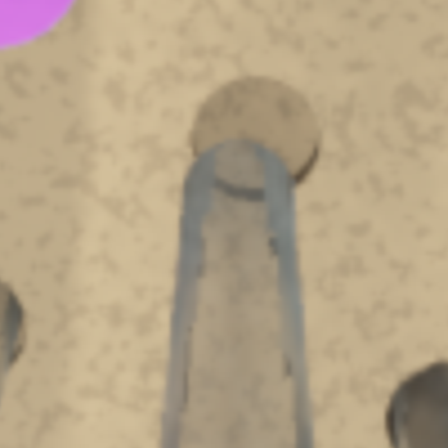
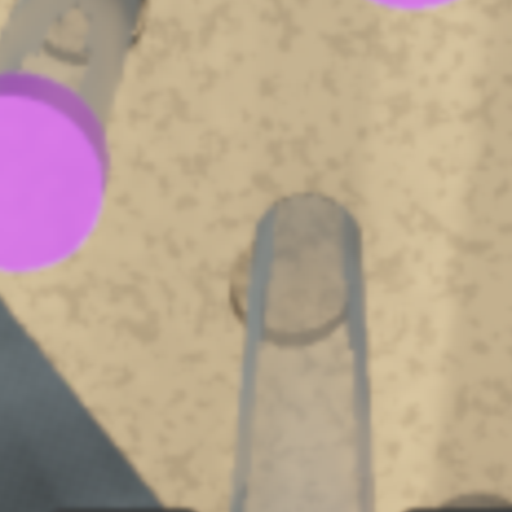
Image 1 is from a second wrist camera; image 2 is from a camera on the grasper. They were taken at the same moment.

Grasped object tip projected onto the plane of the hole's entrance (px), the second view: (307, 240)
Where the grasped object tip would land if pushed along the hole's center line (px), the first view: (238, 189)
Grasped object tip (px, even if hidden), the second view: (307, 243)
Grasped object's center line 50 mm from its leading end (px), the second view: (303, 489)
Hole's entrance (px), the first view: (255, 139)
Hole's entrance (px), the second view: (291, 289)
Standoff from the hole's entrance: 0.6 mm
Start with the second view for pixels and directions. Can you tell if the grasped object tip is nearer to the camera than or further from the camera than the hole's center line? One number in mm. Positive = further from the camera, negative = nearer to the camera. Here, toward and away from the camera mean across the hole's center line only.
-4.5
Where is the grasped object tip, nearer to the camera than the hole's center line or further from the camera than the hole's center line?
Nearer
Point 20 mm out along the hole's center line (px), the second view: (288, 377)
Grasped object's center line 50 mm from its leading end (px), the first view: (237, 417)
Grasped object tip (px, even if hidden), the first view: (238, 191)
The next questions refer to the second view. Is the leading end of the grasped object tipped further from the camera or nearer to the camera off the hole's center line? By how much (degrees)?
0°
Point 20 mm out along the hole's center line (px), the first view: (257, 208)
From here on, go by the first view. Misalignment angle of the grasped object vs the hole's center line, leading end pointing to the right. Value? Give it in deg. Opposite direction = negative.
0
